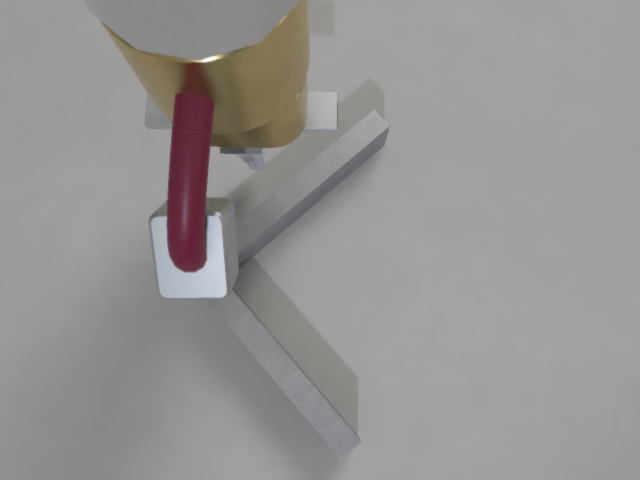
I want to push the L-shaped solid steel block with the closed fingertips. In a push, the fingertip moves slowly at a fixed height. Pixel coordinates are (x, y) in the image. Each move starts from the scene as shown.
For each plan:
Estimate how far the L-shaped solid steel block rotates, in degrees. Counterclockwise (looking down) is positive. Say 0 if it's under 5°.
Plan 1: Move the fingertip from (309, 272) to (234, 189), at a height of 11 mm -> 10
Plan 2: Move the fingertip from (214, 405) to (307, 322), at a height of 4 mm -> 16
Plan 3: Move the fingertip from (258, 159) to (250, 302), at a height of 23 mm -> 11
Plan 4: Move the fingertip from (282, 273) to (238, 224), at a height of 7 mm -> 0
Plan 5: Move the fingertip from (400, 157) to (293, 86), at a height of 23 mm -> 30
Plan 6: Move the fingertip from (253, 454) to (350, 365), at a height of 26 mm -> 22
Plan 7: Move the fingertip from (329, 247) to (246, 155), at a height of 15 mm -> 22
